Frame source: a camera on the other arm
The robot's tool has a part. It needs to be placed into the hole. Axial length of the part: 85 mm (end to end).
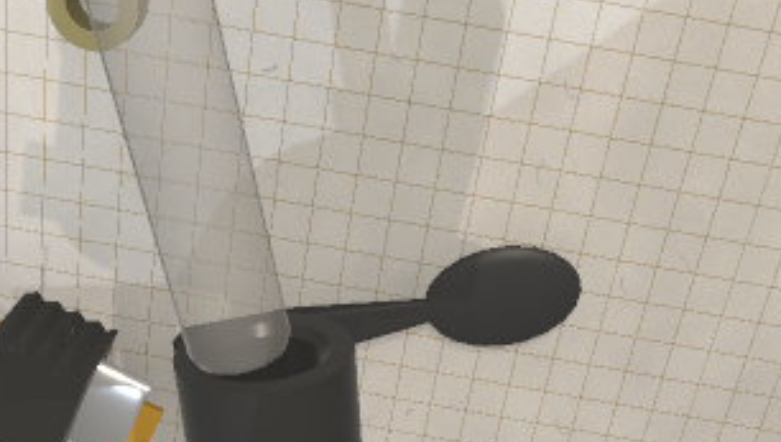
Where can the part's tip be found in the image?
(241, 348)
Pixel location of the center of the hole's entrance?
(264, 351)
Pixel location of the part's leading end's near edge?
(244, 372)
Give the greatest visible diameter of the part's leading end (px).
94 px
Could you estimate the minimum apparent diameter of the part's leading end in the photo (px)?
46 px
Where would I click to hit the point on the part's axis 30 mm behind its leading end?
(157, 31)
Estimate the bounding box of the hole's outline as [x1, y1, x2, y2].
[207, 326, 320, 376]
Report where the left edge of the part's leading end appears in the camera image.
(195, 358)
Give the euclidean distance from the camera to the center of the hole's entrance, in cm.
12.2 cm
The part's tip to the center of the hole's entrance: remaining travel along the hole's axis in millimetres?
1.6 mm
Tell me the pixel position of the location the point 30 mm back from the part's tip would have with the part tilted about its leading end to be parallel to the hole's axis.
(200, 17)
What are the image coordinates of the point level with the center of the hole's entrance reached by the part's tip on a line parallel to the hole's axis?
(243, 364)
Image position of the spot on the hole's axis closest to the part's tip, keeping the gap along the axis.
(262, 335)
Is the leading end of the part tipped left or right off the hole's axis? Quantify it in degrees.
right, 6.6°
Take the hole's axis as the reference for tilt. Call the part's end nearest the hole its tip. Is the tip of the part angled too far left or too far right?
Too far right
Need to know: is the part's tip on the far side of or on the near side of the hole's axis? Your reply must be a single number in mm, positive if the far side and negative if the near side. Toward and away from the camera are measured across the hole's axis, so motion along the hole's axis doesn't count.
-2.4
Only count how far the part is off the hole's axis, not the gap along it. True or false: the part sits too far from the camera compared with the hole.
False
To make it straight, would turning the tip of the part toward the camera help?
Yes
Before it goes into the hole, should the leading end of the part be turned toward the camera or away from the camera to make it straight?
toward
